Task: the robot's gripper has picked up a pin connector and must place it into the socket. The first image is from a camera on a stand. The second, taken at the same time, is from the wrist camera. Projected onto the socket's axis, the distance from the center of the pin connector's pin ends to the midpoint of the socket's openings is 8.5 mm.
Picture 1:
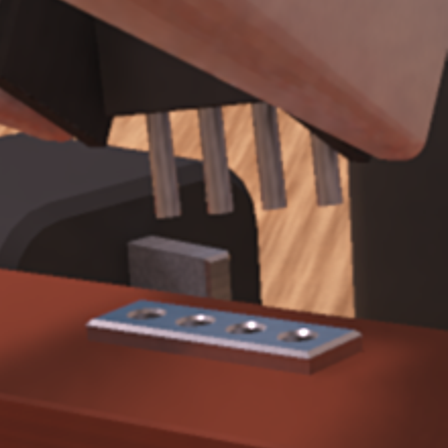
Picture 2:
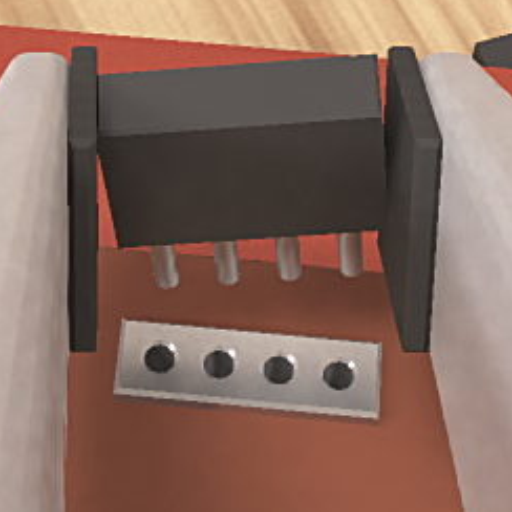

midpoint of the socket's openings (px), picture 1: x=220, y=324
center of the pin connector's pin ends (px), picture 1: x=247, y=210
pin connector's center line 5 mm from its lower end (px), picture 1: x=241, y=149
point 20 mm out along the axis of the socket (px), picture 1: x=205, y=82
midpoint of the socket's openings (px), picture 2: x=248, y=365
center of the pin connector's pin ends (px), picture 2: x=259, y=272
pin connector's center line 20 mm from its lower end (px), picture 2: x=240, y=122
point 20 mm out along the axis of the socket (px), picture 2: x=262, y=250
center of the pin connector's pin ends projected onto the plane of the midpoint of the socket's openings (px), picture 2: x=253, y=320
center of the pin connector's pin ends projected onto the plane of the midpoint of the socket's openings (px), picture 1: x=253, y=311
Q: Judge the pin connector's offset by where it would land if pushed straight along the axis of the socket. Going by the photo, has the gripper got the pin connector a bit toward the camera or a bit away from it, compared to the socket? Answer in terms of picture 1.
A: A bit away from the camera, 3.4 mm.
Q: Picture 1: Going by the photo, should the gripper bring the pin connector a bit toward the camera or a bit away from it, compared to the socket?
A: A bit toward the camera, 3.4 mm.
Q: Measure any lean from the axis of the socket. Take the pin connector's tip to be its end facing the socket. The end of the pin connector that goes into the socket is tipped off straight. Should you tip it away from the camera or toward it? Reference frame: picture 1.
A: away
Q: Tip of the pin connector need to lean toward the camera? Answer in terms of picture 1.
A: No
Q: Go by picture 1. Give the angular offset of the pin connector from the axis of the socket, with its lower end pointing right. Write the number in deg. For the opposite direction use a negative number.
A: +3
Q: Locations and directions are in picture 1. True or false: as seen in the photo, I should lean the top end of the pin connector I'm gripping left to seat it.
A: False
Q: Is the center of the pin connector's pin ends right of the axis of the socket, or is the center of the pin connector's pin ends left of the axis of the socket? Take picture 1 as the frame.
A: right
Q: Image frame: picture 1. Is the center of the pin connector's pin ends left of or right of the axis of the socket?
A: right
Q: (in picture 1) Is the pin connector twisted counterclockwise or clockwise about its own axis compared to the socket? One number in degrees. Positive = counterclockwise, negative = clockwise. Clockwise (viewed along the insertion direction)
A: +6
